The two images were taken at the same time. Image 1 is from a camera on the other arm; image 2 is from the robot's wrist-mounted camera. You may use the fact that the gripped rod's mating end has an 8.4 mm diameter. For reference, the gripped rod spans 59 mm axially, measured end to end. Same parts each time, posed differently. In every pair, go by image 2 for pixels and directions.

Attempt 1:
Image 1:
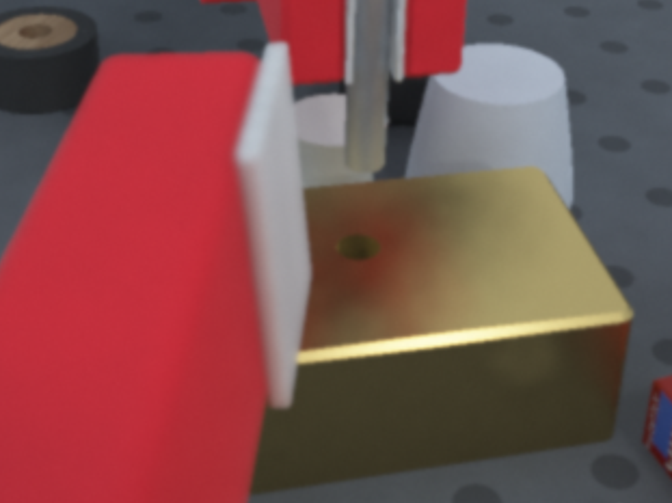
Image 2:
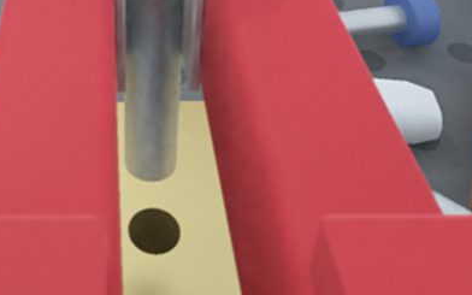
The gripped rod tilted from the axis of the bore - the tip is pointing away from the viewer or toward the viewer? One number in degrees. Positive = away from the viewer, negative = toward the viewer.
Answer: -2
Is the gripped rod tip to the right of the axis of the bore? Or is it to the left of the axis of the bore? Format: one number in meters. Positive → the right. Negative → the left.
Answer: -0.001
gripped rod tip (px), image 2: (150,161)
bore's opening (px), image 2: (154,230)
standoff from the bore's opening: 0.020 m

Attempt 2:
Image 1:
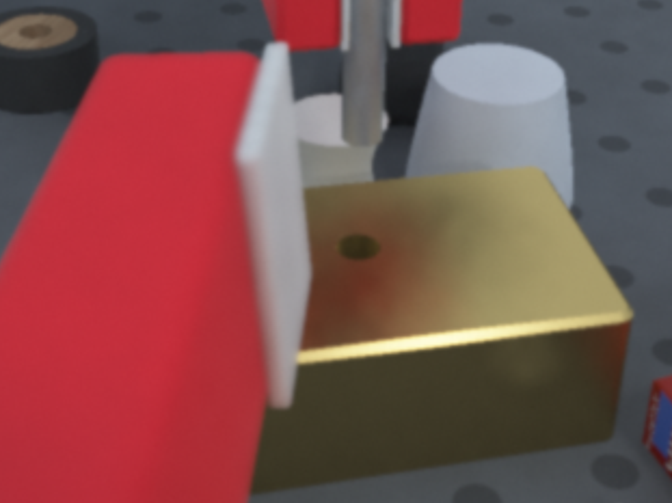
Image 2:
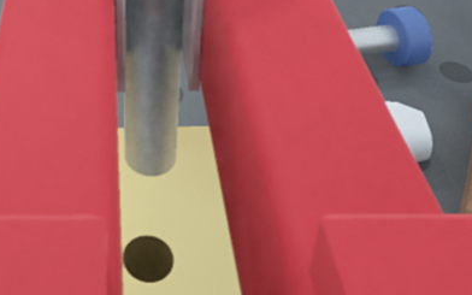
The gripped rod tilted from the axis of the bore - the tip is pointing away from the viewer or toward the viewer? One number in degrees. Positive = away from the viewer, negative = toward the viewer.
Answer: 0
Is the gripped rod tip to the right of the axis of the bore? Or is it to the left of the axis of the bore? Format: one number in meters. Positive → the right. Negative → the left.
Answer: 0.000
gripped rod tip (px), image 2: (150,155)
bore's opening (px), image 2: (148,258)
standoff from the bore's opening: 0.027 m
